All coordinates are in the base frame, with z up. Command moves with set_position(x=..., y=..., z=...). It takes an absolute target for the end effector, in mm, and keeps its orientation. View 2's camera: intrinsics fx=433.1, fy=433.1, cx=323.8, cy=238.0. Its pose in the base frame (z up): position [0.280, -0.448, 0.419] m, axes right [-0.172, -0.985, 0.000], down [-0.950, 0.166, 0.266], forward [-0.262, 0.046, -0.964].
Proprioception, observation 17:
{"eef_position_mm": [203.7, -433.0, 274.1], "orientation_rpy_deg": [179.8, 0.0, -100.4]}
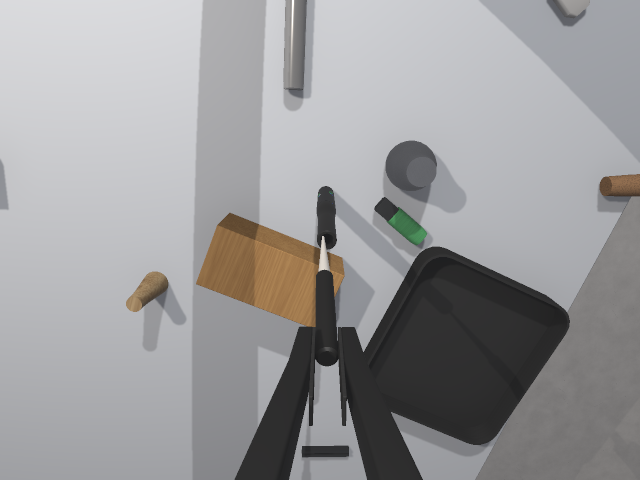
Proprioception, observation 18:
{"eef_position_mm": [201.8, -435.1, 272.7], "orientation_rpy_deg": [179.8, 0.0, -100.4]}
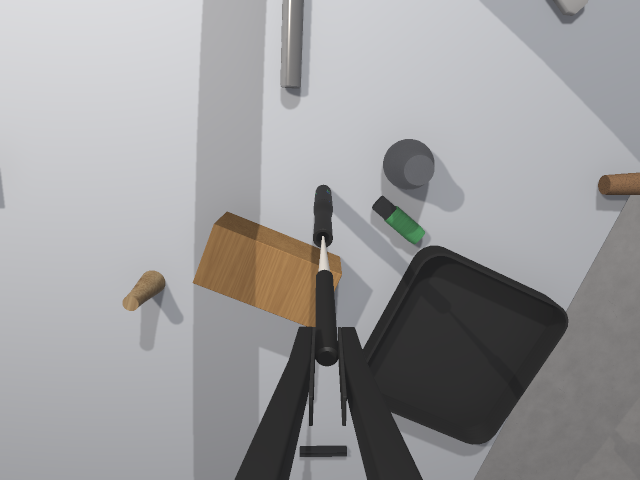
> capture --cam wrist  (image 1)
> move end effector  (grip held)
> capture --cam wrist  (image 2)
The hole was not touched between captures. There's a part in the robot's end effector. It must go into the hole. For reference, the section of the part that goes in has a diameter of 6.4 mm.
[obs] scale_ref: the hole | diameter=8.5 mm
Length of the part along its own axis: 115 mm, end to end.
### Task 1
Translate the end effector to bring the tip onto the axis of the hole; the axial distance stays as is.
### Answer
set_position(x=200.6, y=-434.7, z=272.7)
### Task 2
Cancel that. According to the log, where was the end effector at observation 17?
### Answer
[203.7, -433.0, 274.1]
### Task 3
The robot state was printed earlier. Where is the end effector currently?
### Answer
[201.8, -435.1, 272.7]
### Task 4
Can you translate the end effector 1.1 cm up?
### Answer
set_position(x=201.8, y=-435.1, z=283.7)
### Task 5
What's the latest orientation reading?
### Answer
[179.8, 0.0, -100.4]
